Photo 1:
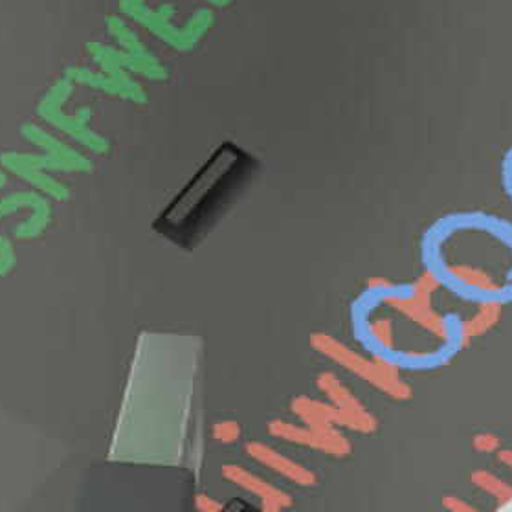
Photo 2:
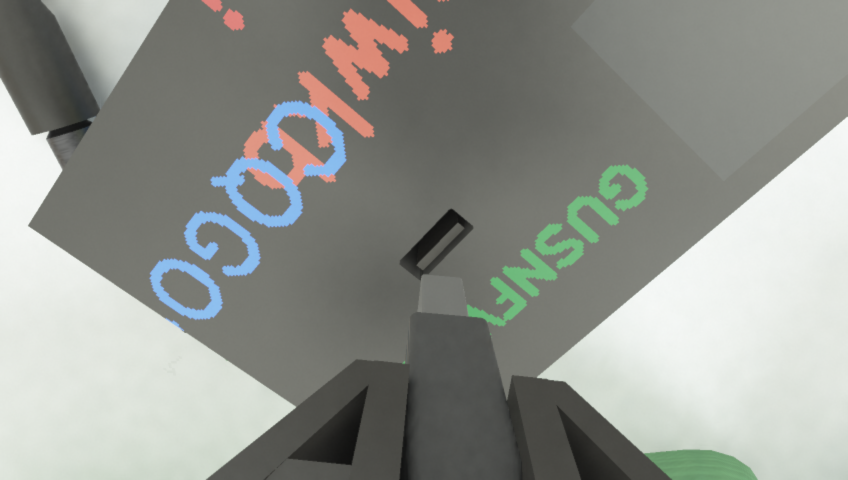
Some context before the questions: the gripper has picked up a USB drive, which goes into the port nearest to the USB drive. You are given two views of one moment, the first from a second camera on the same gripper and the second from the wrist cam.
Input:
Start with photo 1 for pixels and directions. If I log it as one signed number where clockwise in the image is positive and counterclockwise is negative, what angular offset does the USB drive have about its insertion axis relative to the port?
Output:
-35°
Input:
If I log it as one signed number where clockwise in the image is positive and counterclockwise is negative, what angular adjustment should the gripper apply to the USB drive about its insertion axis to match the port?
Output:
35°
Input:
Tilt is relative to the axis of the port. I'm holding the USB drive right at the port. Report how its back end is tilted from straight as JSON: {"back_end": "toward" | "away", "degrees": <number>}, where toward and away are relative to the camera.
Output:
{"back_end": "away", "degrees": 5}
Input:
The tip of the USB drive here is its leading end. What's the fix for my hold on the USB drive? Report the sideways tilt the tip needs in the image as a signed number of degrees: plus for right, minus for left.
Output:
-2°
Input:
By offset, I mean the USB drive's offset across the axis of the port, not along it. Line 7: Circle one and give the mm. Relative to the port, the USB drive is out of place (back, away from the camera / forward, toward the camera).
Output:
Back, away from the camera, 1.2 mm
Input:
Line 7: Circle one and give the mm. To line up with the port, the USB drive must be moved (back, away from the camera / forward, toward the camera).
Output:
Forward, toward the camera, 1.2 mm
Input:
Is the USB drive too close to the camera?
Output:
No.
